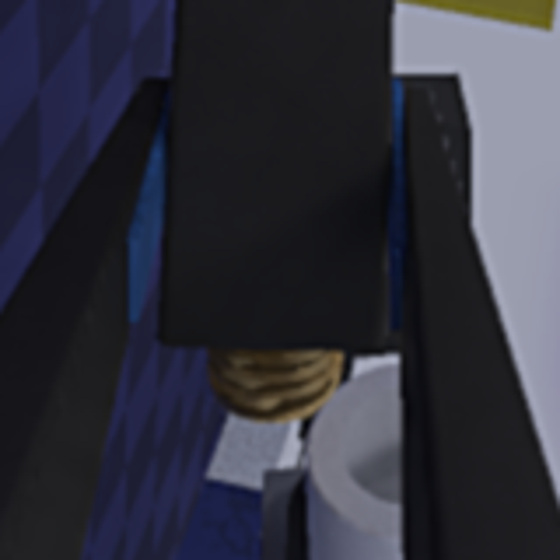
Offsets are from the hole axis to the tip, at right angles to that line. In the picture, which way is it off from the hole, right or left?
left
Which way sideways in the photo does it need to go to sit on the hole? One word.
right
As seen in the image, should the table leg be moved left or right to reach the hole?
Right
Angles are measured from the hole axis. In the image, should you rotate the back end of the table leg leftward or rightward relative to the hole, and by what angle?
Leftward, 4°
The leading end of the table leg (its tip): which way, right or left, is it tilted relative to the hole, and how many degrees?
Left, 4°
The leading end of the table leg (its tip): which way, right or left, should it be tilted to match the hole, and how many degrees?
Right, 4°
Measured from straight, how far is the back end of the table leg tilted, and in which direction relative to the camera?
3°, away from the camera
